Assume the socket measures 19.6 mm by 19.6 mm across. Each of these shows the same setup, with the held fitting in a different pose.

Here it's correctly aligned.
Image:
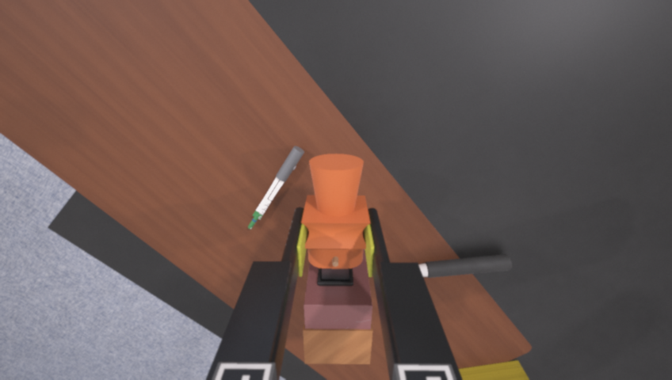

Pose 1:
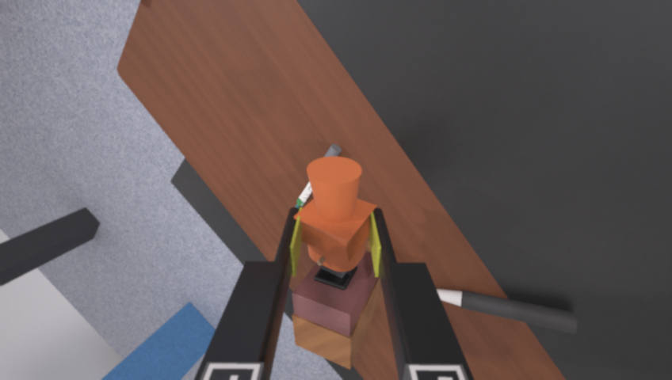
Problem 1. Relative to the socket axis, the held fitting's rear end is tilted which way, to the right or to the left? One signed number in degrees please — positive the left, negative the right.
1
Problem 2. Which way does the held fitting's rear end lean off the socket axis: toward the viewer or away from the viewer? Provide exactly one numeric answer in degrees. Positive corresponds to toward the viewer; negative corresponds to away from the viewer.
8
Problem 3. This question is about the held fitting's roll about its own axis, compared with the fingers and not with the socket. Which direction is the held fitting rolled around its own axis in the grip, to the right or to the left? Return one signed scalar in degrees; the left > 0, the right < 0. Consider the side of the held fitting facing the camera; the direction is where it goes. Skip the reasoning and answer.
31
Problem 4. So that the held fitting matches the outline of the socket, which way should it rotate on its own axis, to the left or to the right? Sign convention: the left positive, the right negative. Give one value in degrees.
-7

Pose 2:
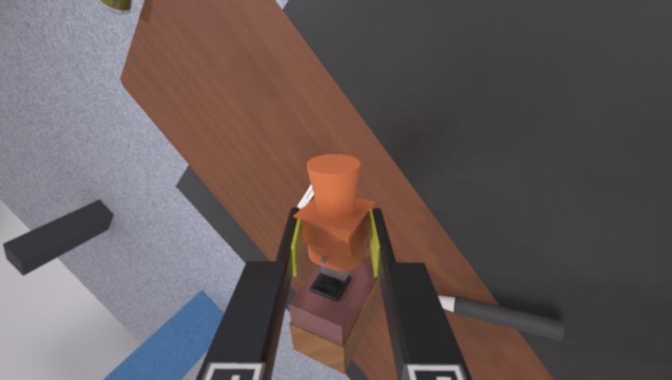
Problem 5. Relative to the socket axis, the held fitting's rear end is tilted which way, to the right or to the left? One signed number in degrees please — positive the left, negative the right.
0
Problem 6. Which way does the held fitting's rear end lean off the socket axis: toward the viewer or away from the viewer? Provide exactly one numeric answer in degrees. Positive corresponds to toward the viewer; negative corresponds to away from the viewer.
-2
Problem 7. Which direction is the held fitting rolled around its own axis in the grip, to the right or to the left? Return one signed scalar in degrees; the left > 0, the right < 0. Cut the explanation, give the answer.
27
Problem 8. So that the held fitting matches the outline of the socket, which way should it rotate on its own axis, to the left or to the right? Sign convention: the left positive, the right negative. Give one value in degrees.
-1

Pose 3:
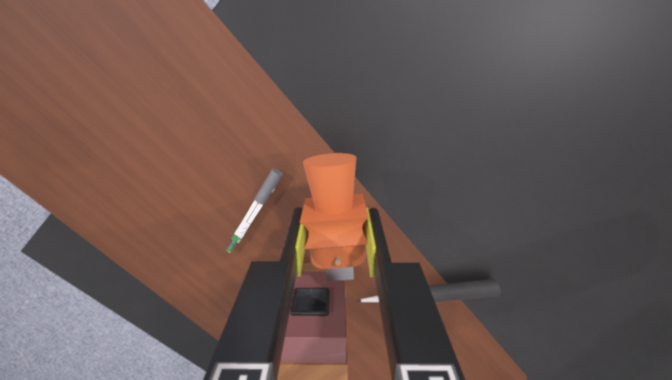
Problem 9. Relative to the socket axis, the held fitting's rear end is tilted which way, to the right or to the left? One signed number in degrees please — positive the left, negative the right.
5
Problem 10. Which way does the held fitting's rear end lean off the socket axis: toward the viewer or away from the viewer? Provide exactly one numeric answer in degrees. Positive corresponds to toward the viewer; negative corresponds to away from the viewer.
-1
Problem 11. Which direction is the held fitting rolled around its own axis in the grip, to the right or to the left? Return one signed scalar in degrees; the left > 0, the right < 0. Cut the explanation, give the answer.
-1
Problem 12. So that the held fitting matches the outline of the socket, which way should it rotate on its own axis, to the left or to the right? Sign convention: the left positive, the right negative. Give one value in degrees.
1

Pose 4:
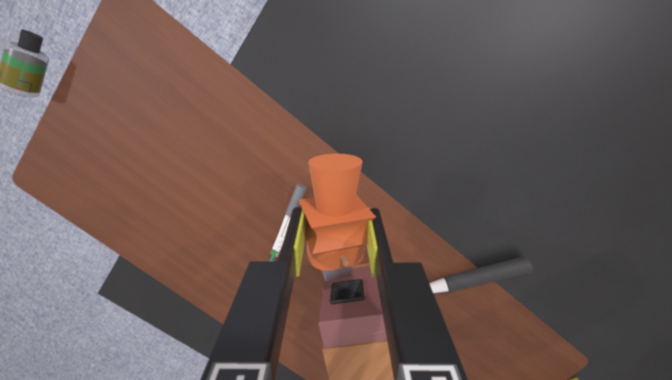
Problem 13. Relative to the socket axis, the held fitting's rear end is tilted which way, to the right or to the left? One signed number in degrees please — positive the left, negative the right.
-10
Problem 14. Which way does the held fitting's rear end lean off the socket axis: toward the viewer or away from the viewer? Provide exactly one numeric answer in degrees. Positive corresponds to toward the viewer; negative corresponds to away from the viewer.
11
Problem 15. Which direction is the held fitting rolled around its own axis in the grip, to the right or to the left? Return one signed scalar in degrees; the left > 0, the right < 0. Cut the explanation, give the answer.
-18
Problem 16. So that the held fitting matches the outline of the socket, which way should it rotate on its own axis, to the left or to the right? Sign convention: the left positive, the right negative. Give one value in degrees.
19

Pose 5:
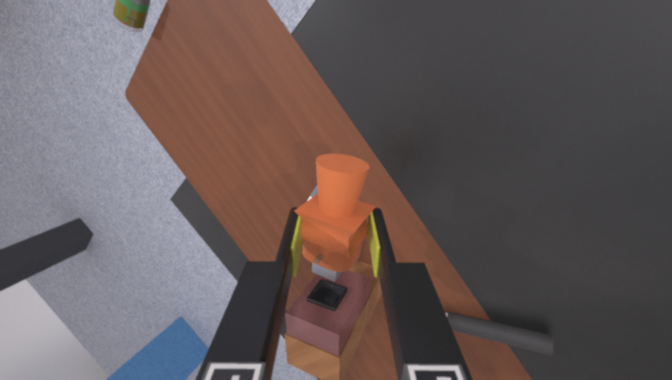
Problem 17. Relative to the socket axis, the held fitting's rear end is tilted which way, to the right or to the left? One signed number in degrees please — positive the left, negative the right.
-6
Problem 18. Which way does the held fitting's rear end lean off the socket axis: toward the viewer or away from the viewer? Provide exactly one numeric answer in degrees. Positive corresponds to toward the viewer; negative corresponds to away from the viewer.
2
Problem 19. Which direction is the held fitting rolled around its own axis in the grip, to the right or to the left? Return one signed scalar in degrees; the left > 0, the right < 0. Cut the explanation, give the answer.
26
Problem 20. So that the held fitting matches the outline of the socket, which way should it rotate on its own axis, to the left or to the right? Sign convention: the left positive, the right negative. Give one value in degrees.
-1
